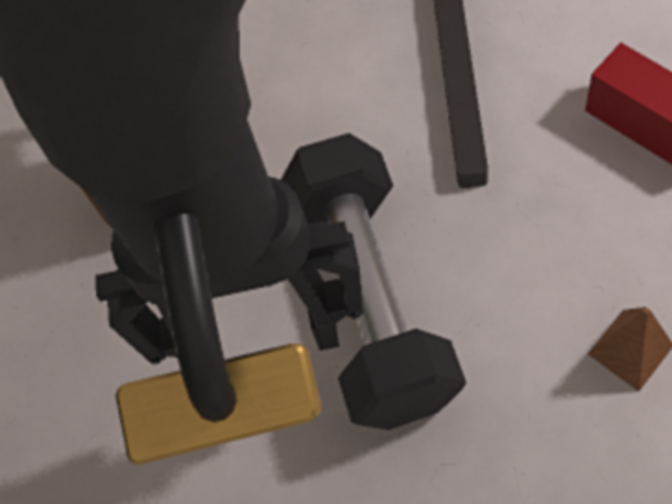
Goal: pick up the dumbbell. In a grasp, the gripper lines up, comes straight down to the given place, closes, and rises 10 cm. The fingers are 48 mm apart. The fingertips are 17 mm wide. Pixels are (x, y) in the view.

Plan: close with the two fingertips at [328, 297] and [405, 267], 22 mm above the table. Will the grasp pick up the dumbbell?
Yes
